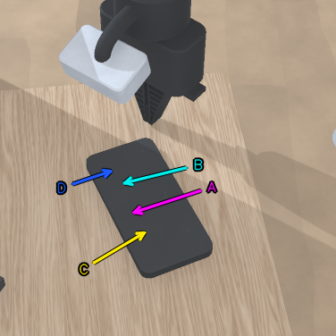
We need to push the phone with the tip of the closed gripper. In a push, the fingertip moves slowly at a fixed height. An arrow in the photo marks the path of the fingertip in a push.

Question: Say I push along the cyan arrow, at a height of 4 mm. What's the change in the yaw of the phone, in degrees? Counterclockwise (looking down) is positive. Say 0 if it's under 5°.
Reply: 34
